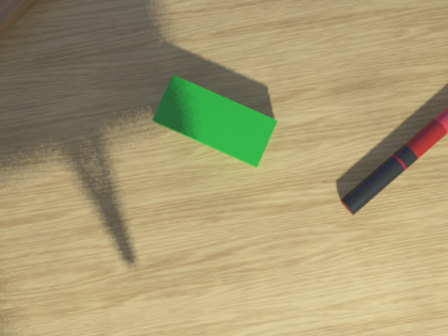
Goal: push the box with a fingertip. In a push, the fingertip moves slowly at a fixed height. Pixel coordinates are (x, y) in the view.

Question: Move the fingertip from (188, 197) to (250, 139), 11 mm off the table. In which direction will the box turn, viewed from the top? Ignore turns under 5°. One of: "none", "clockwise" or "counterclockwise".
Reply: counterclockwise
